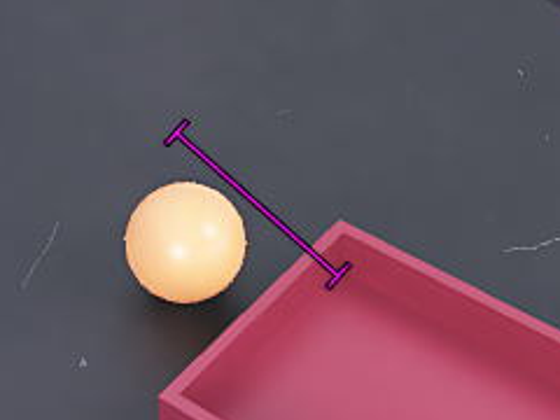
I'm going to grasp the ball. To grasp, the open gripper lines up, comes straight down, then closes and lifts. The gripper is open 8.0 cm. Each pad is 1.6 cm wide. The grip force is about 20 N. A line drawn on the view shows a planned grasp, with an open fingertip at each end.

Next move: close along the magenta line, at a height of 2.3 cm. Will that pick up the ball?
No
